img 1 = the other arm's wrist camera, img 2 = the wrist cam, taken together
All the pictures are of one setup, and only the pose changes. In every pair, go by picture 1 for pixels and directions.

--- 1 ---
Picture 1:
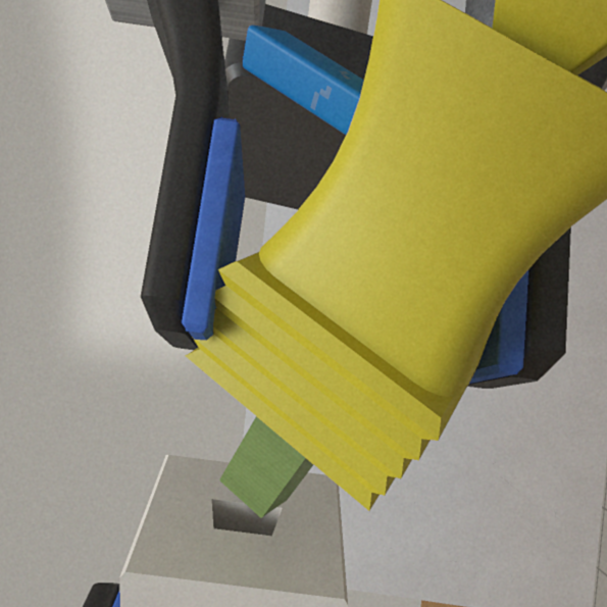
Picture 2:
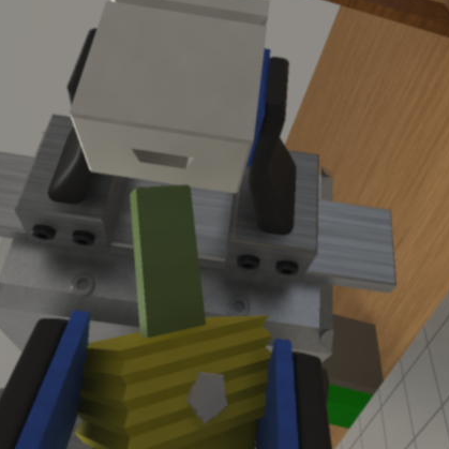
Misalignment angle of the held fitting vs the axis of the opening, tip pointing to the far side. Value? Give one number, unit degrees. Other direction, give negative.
12
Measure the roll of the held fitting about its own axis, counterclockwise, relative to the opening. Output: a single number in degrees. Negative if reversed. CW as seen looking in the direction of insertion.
-28
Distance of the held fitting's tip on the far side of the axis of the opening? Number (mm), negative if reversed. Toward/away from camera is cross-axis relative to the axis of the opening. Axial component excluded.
0.1
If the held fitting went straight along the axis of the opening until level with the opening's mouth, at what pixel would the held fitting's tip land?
(246, 516)

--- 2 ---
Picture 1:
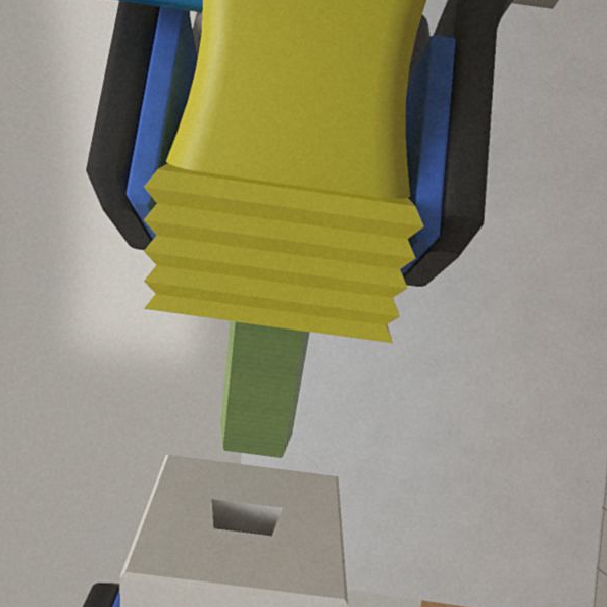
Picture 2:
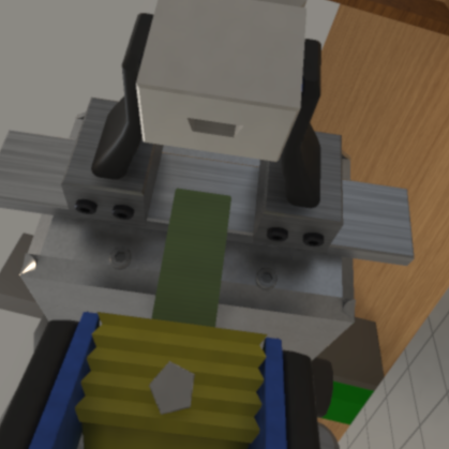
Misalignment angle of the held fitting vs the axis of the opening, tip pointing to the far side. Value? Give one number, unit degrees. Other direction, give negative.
0
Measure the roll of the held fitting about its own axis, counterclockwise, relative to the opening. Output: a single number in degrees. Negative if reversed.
0
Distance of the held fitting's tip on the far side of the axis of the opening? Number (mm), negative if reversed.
0.1
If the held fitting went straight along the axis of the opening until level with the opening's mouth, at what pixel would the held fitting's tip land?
(245, 516)
